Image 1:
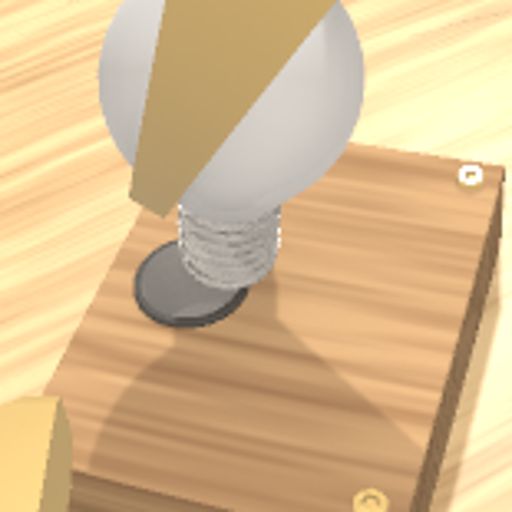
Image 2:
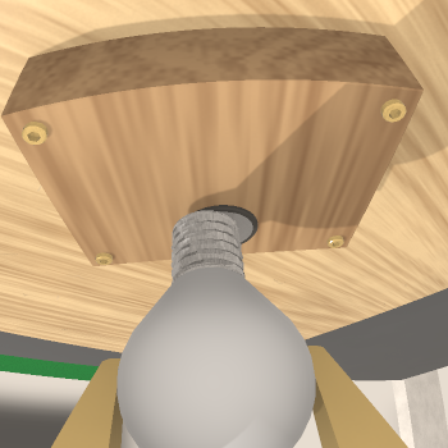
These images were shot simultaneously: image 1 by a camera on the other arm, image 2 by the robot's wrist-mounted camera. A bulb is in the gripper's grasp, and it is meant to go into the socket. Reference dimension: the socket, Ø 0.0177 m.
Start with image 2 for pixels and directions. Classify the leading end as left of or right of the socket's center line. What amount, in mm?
4 mm left
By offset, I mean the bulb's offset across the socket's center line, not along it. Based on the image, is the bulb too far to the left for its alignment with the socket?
Yes
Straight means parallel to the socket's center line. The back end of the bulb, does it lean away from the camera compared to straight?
No
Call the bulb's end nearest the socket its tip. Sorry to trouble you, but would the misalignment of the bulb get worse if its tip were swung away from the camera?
Yes
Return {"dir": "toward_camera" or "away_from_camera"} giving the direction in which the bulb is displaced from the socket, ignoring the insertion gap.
{"dir": "toward_camera"}
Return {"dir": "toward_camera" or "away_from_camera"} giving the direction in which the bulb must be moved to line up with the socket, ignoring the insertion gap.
{"dir": "away_from_camera"}
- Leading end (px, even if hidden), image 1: (228, 252)
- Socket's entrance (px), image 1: (191, 277)
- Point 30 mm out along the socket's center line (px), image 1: (162, 148)
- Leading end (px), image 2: (205, 231)
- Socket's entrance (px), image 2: (220, 231)
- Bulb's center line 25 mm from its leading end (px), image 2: (211, 321)
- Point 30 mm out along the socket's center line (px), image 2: (229, 339)
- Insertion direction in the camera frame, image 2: [-0.07, -0.92, 0.39]
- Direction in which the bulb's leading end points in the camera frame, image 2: [-0.07, -0.85, 0.52]
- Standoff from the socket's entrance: 4 mm
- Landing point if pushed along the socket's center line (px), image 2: (204, 219)
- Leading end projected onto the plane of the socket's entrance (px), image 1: (231, 267)
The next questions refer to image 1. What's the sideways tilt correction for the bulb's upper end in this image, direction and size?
Left, 7°
